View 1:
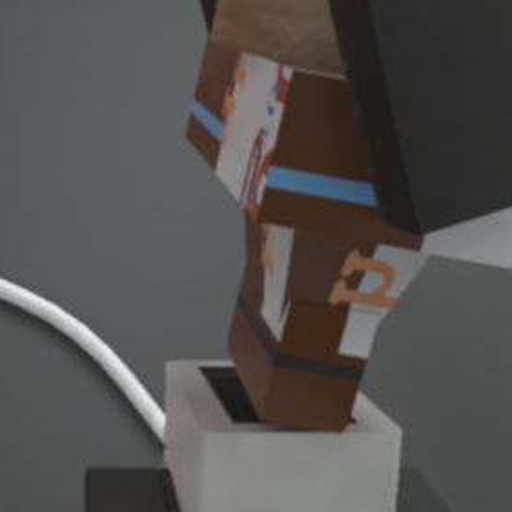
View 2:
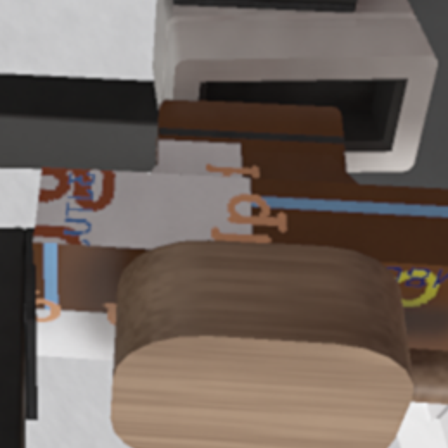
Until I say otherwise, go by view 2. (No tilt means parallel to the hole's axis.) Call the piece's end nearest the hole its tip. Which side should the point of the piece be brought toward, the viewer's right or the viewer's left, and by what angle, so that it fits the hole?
The viewer's left, 9°
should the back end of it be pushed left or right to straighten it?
right
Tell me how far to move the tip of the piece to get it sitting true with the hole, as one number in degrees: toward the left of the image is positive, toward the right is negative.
9°
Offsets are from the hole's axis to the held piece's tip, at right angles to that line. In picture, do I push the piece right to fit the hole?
Yes
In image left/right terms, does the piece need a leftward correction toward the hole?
No
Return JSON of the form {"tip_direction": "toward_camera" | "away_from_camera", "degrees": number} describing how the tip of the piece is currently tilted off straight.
{"tip_direction": "toward_camera", "degrees": 8}
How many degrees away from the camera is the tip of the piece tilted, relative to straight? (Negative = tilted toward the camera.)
-8°
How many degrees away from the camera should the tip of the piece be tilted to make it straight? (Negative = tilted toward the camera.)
8°
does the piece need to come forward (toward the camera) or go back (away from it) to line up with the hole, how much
back, 2.5 mm
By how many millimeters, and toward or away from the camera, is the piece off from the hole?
2.5 mm toward the camera.
